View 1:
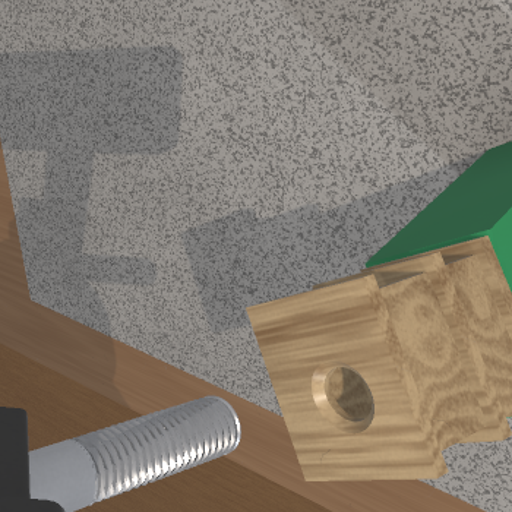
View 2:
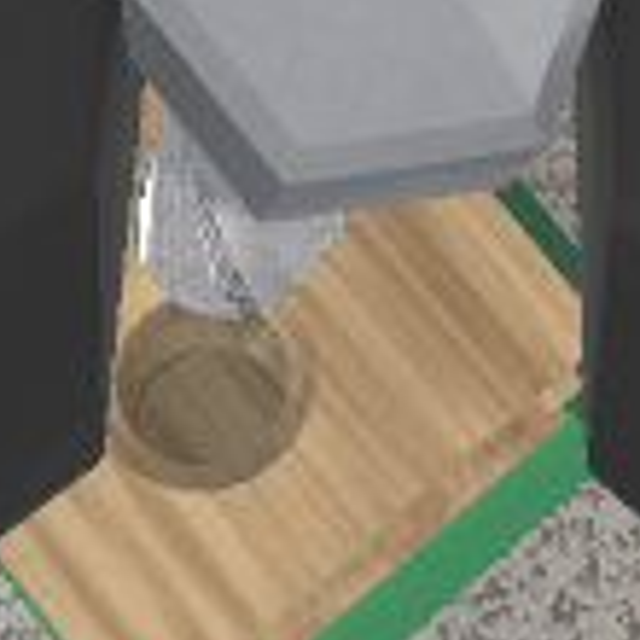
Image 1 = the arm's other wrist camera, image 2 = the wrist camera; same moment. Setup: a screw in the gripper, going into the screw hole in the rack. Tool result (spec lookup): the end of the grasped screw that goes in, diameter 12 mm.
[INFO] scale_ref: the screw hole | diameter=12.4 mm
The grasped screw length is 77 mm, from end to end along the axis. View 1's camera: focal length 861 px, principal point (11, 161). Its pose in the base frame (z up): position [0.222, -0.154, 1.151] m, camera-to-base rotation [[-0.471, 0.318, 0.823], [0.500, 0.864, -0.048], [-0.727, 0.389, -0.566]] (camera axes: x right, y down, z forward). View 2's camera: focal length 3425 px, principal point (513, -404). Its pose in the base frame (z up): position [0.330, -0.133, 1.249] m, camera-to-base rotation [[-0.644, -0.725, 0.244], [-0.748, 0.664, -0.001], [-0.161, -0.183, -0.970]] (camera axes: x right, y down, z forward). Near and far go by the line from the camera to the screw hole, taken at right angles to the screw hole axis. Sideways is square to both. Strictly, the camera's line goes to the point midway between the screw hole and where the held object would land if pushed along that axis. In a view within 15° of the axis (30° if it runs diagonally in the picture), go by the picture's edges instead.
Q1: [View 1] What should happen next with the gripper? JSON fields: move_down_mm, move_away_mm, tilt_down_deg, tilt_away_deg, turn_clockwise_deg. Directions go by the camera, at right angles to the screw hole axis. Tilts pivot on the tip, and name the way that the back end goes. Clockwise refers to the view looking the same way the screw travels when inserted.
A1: {"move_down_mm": 4.8, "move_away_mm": -0.4, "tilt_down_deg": 3, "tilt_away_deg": 6, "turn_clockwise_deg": 0}
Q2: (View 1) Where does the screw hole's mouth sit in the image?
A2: (341, 396)
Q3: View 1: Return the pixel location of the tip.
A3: (219, 423)
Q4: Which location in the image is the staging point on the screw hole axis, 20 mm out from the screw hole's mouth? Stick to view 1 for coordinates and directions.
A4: (282, 423)
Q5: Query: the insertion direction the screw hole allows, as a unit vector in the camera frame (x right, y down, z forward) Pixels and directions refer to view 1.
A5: [0.84, -0.14, 0.53]
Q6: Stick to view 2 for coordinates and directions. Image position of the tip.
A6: (226, 223)
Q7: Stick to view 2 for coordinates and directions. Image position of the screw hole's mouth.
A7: (201, 373)
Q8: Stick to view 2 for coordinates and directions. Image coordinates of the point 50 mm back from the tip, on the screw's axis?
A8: (313, 63)
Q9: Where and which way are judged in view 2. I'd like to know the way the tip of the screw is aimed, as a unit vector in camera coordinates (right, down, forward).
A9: [-0.16, 0.32, 0.93]
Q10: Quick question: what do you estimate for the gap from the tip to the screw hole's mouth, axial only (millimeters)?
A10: 35.5 mm
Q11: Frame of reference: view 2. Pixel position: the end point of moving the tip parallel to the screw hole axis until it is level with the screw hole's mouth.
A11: (240, 316)
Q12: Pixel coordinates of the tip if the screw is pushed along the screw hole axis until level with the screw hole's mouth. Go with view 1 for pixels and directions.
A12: (329, 377)
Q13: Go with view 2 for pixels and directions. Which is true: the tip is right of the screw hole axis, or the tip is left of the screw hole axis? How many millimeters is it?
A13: right, 2.7 mm
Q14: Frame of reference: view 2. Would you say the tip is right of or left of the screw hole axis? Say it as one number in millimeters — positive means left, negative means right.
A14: -2.7
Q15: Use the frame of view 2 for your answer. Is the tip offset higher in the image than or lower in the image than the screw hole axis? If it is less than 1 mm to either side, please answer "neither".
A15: higher
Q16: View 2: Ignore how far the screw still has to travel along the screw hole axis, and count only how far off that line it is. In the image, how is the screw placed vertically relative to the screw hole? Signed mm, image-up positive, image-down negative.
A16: +4.0 mm
